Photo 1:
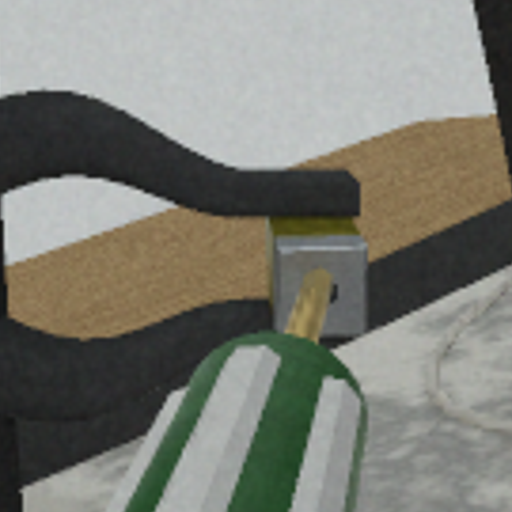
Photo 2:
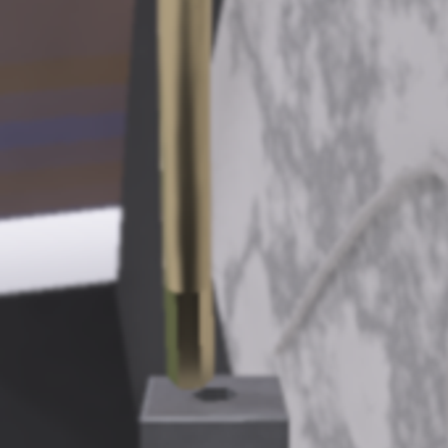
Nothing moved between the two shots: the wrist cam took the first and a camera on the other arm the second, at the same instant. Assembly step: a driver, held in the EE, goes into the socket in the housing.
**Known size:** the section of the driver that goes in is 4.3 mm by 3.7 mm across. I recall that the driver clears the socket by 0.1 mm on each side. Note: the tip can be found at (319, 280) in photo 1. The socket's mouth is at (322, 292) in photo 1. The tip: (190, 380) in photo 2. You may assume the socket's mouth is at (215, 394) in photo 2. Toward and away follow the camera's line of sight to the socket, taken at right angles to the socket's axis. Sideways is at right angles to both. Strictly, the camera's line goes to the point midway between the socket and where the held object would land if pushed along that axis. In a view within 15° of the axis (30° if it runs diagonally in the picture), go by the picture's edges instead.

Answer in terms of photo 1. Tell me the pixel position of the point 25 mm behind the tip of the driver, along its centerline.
(300, 340)
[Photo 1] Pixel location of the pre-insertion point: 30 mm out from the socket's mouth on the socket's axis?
(351, 367)
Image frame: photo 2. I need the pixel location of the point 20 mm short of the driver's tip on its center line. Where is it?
(186, 175)
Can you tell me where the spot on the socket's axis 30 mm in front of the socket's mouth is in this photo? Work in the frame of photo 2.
(211, 74)
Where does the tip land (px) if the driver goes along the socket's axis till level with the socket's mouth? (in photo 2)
(191, 396)
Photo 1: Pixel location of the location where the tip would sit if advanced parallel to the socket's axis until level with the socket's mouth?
(317, 277)
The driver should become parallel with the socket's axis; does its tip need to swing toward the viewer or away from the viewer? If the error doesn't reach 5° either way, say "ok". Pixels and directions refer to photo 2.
toward
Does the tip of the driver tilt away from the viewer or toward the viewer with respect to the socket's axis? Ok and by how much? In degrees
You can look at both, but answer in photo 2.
12° away
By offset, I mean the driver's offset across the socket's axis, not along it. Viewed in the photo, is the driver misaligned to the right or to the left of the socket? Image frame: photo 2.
Left
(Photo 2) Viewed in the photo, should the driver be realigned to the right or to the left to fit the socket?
Right
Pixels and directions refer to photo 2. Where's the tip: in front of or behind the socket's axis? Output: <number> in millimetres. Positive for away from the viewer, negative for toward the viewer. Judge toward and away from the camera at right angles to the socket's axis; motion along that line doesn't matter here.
-0.6
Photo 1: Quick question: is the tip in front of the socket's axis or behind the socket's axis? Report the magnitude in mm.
2.4 mm in front
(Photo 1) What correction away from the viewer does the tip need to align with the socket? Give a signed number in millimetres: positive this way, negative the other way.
+2.4
